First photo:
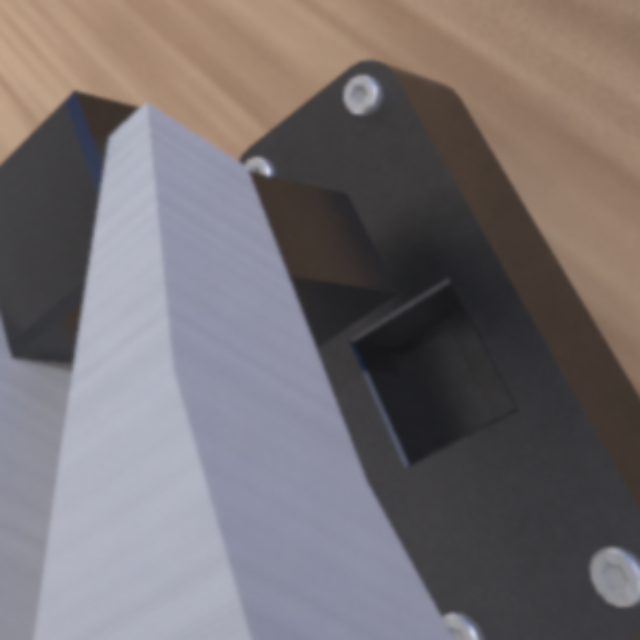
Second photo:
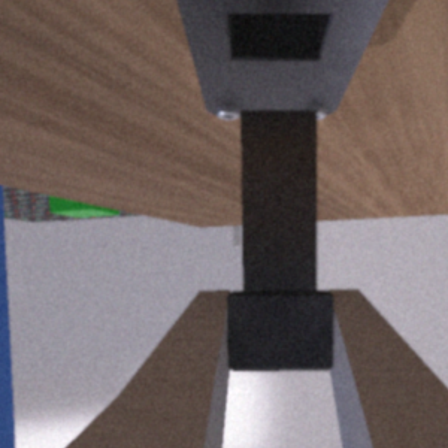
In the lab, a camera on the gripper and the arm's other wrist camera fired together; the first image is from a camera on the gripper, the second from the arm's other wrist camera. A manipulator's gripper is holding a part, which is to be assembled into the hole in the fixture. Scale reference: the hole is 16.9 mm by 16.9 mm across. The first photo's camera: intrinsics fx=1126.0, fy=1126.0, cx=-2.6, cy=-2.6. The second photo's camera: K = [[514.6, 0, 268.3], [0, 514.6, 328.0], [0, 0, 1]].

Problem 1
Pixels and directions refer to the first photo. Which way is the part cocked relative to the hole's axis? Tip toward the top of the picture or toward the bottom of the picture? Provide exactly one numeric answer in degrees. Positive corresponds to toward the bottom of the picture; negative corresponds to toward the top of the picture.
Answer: 0

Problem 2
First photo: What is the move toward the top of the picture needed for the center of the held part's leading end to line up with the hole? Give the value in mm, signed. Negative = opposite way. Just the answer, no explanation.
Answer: -11.2

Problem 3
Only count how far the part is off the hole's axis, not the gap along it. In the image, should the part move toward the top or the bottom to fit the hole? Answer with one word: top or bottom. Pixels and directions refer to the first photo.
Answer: bottom

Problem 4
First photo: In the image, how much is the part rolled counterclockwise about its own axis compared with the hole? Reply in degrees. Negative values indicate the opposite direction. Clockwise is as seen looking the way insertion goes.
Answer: +2

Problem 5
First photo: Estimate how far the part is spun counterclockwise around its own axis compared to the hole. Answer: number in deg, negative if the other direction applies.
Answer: +2

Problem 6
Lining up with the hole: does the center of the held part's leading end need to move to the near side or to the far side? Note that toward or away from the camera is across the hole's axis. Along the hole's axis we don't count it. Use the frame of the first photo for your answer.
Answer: Near side

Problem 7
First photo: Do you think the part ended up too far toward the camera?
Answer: No
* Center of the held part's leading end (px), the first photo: (331, 271)
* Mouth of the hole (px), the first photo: (427, 372)
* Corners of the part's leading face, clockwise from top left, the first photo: (270, 252), (347, 193), (399, 293), (314, 350)
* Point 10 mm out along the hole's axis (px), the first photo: (381, 368)
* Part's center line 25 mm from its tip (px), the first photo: (201, 249)
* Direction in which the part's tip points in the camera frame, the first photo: [0.79, 0.24, 0.56]
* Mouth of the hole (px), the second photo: (276, 39)
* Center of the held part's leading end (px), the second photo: (278, 121)
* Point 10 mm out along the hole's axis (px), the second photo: (277, 97)
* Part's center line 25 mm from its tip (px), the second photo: (278, 243)
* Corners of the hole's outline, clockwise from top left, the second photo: (227, 14), (331, 15), (318, 60), (231, 59)
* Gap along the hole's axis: 10.1 mm
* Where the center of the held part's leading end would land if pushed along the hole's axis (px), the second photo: (277, 71)
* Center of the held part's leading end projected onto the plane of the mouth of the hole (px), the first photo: (376, 279)
